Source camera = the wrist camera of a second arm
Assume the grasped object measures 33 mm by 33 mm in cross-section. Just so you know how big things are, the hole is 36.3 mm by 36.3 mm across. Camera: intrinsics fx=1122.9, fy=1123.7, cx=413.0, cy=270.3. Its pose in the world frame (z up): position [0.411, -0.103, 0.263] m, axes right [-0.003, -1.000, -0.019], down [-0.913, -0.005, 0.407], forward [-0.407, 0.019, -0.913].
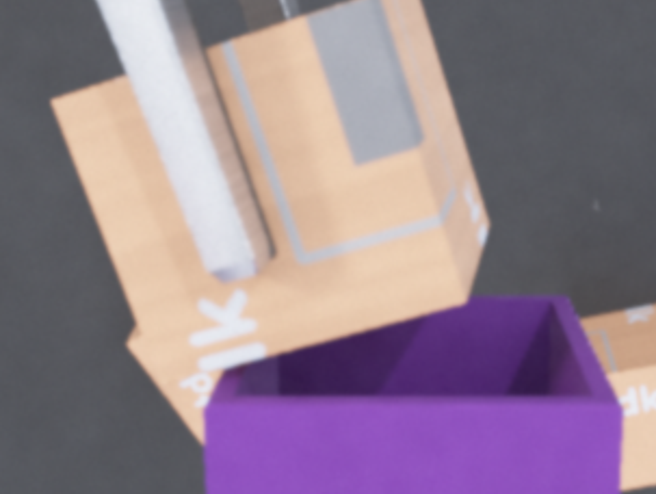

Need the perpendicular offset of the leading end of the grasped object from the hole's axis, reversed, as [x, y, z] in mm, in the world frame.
[-0.2, -8.2, -1.0]
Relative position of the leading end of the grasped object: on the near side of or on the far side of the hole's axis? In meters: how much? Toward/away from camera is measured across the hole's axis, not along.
near side, 0.0005 m
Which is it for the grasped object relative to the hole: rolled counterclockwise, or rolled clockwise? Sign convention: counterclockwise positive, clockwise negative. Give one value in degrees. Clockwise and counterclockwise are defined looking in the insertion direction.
-8
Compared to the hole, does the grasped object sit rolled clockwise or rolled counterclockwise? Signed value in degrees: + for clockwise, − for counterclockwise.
8
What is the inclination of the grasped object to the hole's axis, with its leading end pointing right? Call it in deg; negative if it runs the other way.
18
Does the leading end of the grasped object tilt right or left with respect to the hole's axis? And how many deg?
right, 18 deg
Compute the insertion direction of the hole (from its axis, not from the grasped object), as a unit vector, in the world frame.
[-0.98, 0.00, 0.17]
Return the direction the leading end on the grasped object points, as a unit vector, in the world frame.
[-0.94, -0.30, 0.17]
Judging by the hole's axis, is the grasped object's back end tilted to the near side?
no
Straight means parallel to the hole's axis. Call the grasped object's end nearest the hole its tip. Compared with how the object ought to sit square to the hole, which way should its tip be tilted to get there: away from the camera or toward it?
Away from the camera
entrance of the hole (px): (413, 341)
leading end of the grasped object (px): (341, 297)
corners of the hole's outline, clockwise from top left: (275, 299), (551, 299), (594, 396), (232, 396)
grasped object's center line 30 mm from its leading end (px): (253, 42)
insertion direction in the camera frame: [0.00, 0.97, 0.24]
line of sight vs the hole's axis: 72 deg
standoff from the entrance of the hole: 0.0055 m
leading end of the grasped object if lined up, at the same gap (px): (413, 295)
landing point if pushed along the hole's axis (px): (342, 343)
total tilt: 18 deg
